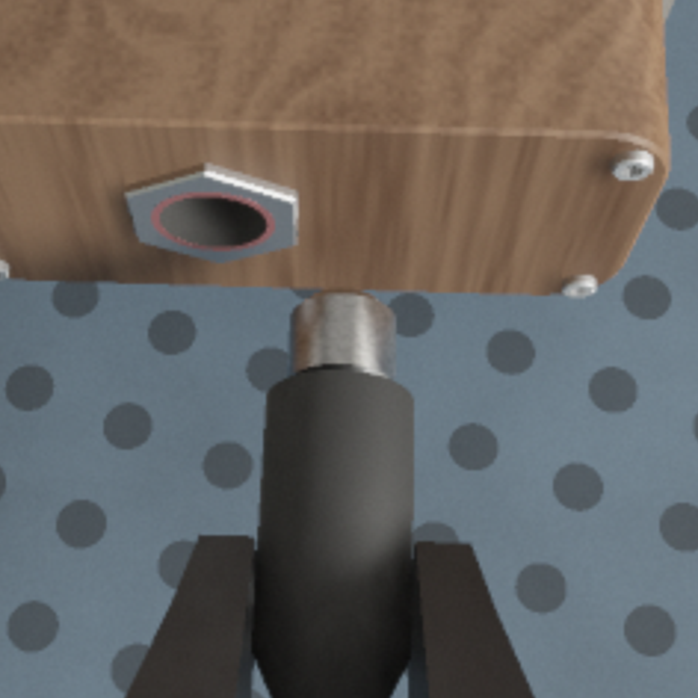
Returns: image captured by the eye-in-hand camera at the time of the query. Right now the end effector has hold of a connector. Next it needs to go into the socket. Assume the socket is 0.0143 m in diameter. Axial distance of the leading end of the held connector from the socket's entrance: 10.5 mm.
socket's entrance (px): [213, 222]
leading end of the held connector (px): [343, 306]
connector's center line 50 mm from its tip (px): [329, 682]
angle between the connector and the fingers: 34.7 degrees
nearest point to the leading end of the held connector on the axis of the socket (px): [208, 295]
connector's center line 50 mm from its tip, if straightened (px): [331, 689]
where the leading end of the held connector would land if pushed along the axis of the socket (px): [345, 234]

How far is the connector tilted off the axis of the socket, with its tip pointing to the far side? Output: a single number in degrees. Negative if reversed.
5.4

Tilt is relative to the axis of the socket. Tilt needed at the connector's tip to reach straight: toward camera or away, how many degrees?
Toward, 5.4°

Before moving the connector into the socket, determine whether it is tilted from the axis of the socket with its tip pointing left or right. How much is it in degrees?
right, 0.6 degrees
